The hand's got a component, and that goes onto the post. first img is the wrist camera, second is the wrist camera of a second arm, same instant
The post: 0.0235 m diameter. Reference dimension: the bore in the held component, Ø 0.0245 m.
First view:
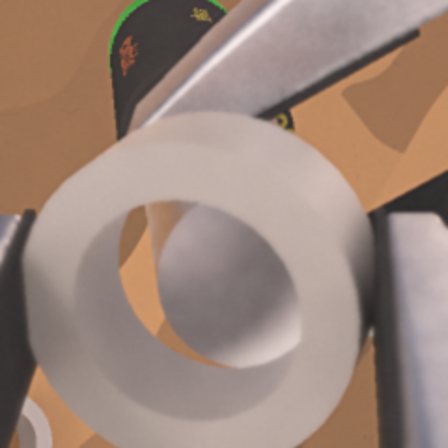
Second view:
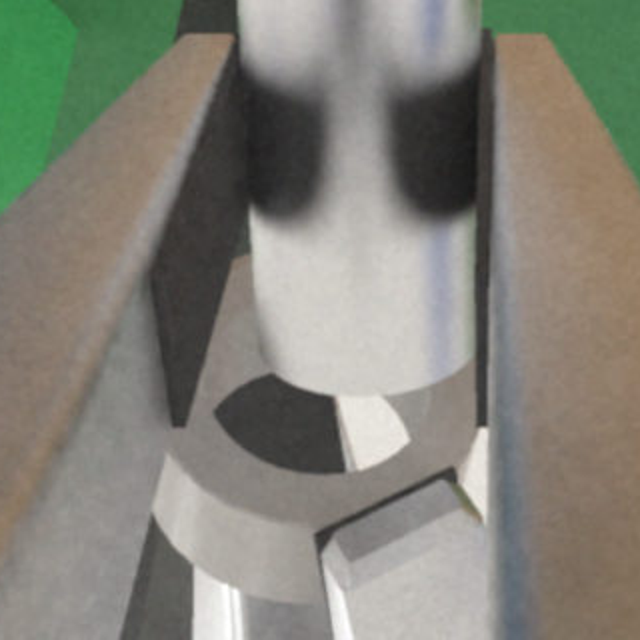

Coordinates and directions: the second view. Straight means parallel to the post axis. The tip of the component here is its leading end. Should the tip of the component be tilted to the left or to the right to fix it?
The tip should be tilted to the left.
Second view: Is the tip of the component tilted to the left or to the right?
The tip is tilted to the right.
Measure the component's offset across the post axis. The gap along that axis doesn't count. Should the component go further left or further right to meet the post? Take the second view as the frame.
right
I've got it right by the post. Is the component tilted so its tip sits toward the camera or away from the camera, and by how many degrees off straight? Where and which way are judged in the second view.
Tip toward the camera, 20°
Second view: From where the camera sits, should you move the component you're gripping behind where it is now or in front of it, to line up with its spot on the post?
In front
